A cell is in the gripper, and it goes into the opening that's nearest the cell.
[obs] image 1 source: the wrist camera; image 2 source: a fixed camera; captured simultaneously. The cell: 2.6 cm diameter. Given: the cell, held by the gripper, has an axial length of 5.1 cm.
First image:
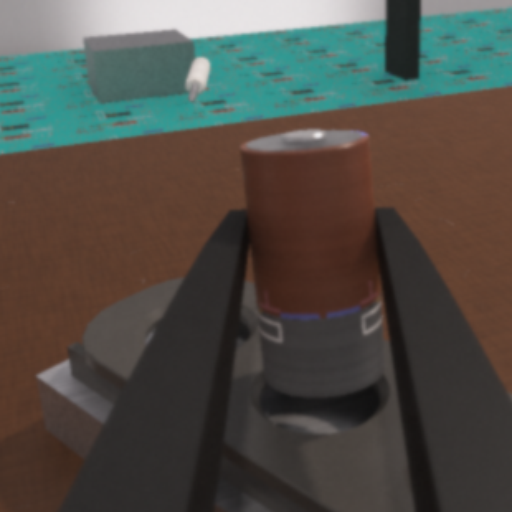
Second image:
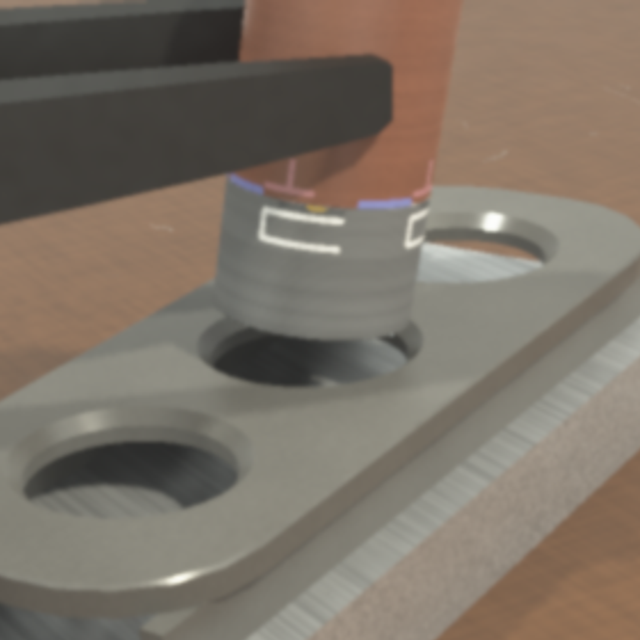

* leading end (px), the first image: (324, 370)
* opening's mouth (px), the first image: (319, 388)
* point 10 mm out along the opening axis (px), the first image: (318, 349)
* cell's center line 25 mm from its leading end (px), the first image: (314, 258)
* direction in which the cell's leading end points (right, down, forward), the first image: [0.09, 0.97, 0.21]
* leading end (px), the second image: (310, 311)
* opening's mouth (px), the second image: (309, 341)
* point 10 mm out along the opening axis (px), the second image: (308, 269)
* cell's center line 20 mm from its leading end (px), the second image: (331, 157)
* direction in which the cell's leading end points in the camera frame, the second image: [-0.06, 0.87, 0.49]
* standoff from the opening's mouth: 4.7 mm
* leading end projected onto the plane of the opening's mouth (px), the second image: (310, 344)
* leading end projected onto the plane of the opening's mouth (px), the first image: (325, 388)
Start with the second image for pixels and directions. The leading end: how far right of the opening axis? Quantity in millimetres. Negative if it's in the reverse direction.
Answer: 0.2
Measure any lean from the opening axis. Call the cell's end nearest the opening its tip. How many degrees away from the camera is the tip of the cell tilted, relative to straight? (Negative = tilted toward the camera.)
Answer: -5°
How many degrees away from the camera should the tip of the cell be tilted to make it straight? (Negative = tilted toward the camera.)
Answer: 5°
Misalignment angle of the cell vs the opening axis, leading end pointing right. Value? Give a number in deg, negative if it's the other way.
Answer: -8
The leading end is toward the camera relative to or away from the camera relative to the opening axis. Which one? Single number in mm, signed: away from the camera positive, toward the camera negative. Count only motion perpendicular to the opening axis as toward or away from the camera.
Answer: -1.1
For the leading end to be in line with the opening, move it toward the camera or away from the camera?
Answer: away
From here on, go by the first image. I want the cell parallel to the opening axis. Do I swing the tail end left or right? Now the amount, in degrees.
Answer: 3 degrees right
